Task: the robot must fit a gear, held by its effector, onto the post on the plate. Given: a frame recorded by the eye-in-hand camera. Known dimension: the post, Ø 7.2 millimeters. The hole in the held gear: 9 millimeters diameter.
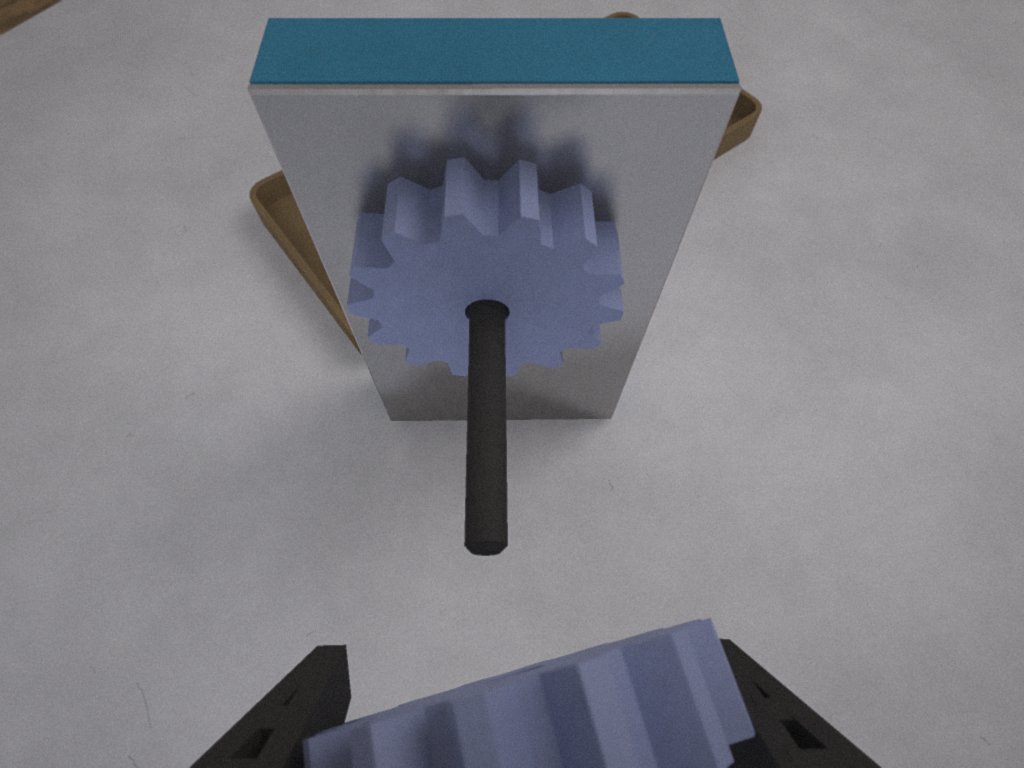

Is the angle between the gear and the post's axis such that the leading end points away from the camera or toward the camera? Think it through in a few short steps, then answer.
If it were straight, the gear would be seen about 89° from end-on
It's seen about 92° from end-on
Its back end leans 92 - 89 = 3° away from the camera, so its leading end points toward the camera
=> toward
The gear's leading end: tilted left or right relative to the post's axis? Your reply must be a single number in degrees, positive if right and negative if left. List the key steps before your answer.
Leading end at [513, 674]
10 mm back along its center line: [533, 758]
If it were straight, that would be at [515, 761]
The difference has a component of 18.9 px right
At about 7.78 px/mm, that's 18.9 / 7.78 = 2.4 mm
Its back end leans asin(2.4 / 10) = 14° that way, so its leading end points left
=> -14
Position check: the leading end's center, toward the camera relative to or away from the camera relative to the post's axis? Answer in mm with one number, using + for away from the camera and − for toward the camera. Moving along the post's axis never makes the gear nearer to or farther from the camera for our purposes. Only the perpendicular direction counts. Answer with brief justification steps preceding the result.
Leading end at [513, 674], post at [486, 552]
Gap along the axis ≈ 17.8 mm
Pushed straight on, it lands at [511, 541]
Its miss has a component of 11.0 px toward the camera
Scale that way ≈ 1.37 px/mm
Offset = 11.0 / 1.37 = 8.0 mm
=> -8.0
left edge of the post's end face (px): [471, 553]
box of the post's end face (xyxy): [471, 549, 500, 555]
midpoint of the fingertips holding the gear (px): [523, 668]
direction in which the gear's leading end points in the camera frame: [-0.26, -0.88, 0.41]
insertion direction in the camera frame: [-0.02, -0.89, 0.46]
